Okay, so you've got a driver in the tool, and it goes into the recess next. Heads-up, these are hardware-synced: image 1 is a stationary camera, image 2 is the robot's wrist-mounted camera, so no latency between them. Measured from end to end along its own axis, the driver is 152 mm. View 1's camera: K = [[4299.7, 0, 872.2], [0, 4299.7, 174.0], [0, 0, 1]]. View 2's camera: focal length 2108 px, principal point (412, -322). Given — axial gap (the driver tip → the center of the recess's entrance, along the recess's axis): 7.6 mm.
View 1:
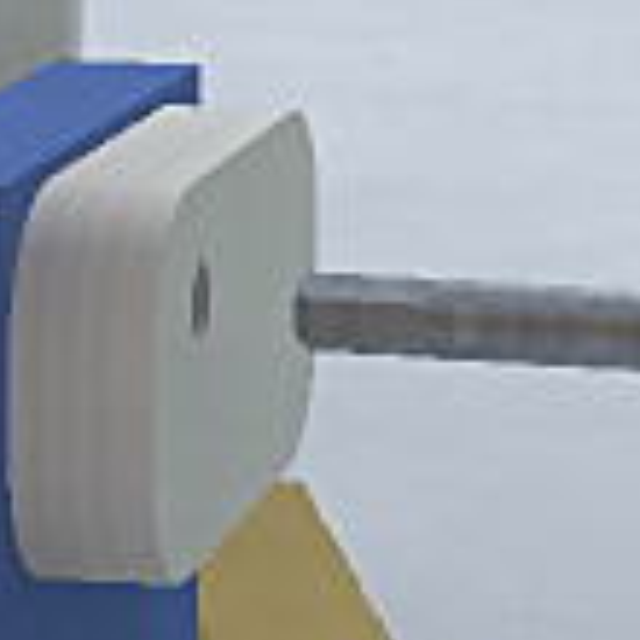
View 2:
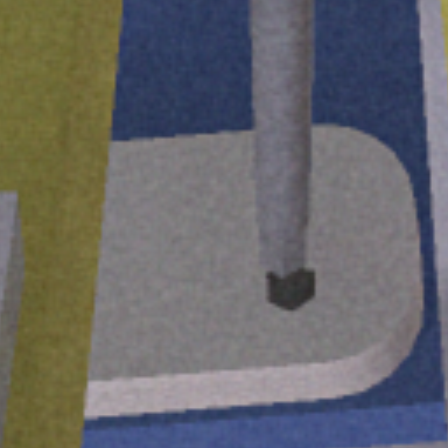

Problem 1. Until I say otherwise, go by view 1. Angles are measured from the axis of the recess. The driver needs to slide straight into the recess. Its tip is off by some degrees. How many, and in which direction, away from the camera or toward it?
6 degrees, away from the camera.
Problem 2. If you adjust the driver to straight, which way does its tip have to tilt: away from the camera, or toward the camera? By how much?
Toward the camera, 6 degrees
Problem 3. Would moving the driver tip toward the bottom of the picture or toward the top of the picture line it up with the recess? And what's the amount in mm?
up, 0.3 mm
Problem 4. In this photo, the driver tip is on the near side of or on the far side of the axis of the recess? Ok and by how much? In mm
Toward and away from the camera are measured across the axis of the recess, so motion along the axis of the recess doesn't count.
far side, 0.1 mm
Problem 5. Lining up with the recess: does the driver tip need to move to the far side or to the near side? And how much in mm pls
near side, 0.1 mm
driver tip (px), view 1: (302, 311)
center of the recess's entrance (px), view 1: (201, 302)
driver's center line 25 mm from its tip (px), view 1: (630, 330)
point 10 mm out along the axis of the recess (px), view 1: (334, 308)
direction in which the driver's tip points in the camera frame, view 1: [-0.98, -0.05, 0.17]
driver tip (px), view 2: (282, 254)
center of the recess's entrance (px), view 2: (290, 285)
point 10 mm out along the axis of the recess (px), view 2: (281, 247)
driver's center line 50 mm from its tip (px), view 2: (282, 27)
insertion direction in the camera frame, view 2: [0.06, 0.64, 0.77]
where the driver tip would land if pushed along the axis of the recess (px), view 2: (289, 282)
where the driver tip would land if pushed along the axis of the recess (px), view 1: (201, 306)
